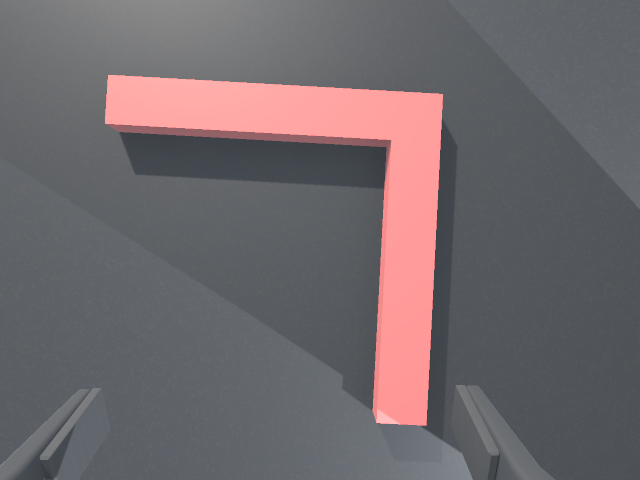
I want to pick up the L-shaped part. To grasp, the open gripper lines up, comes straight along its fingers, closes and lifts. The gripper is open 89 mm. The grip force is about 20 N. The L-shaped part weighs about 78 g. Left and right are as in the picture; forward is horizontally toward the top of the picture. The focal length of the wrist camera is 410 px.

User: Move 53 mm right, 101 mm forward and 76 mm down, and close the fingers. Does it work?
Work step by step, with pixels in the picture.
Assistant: Open fingertips: (314, 114) and (512, 113)
Their height above the table: 18 mm
Way in: clear.
Between the pads: nothing. They close 3 mm short of it.
Answer: No.

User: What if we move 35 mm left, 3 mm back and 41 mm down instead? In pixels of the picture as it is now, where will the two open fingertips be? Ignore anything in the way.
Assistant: (67, 371) and (317, 369)

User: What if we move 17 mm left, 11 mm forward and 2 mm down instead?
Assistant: (48, 362) and (385, 359)
